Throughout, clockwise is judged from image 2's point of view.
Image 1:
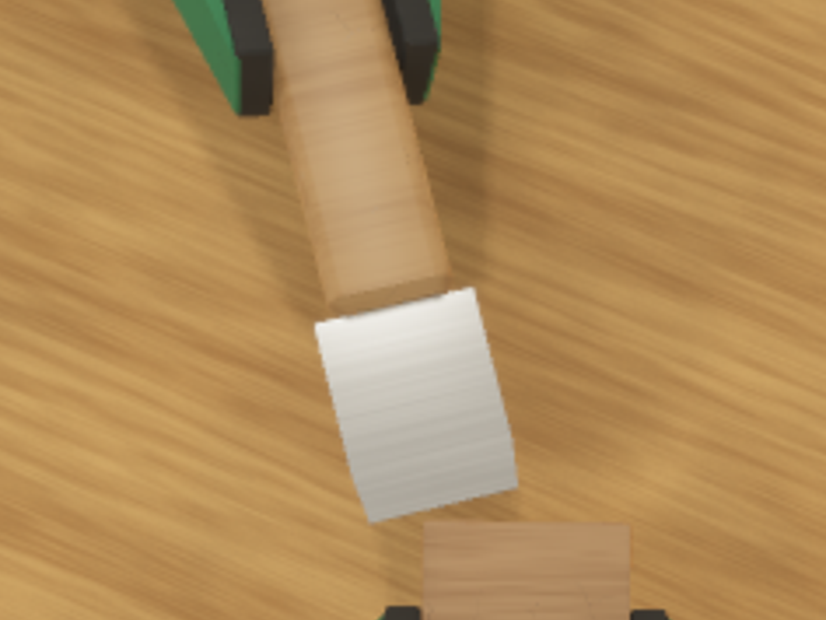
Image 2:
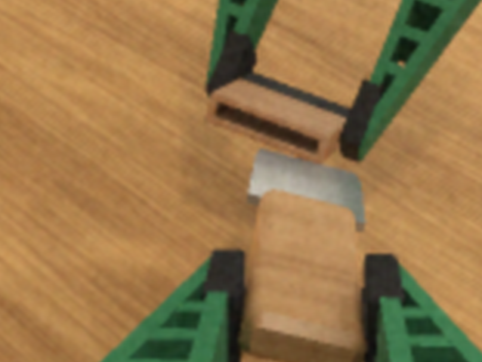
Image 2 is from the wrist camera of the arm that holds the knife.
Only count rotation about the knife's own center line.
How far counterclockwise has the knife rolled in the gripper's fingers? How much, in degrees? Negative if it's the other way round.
-13

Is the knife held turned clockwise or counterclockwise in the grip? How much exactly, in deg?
Clockwise, 13°
